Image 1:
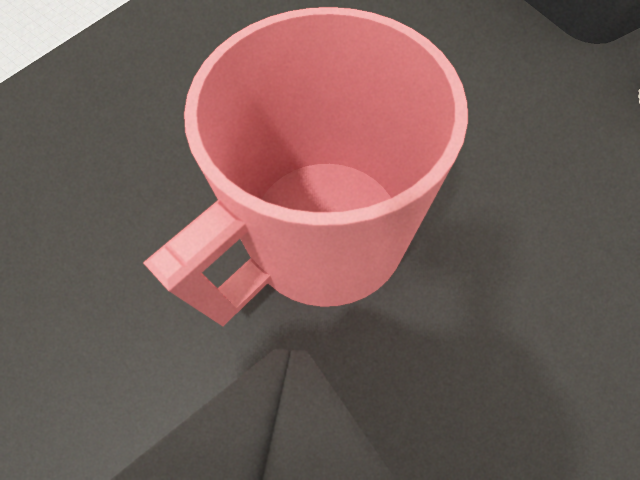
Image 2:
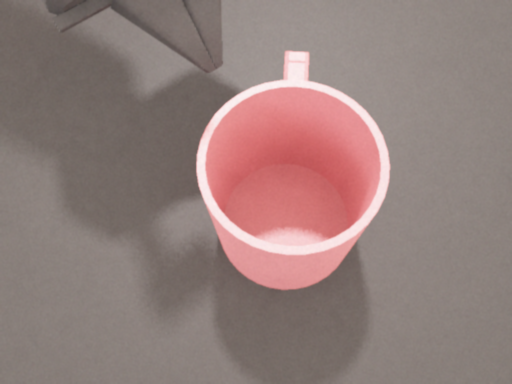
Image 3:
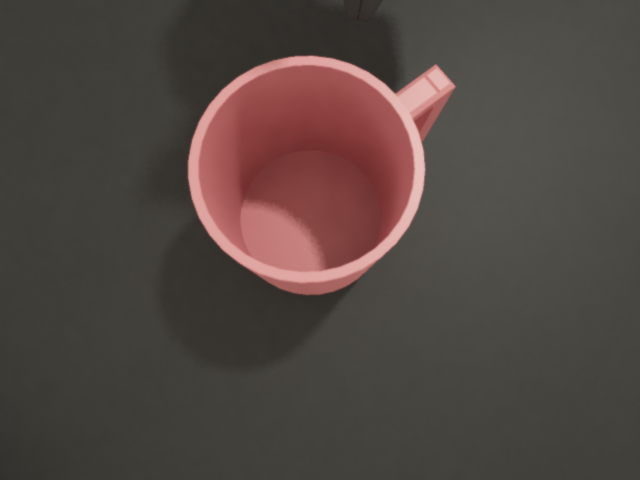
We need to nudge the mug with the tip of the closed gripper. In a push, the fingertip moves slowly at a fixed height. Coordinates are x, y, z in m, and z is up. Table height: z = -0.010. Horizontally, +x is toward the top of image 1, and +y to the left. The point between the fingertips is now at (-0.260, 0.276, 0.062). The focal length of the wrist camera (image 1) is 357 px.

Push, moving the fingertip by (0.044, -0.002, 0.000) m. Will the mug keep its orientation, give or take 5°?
Yes
